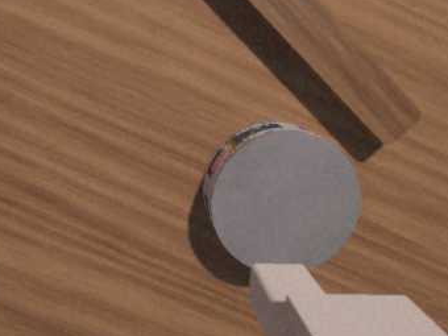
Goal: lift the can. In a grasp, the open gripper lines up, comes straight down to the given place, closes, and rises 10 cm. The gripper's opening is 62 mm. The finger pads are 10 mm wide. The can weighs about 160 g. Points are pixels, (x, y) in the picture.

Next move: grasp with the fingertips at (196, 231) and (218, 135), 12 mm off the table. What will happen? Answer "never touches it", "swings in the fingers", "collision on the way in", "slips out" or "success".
slips out
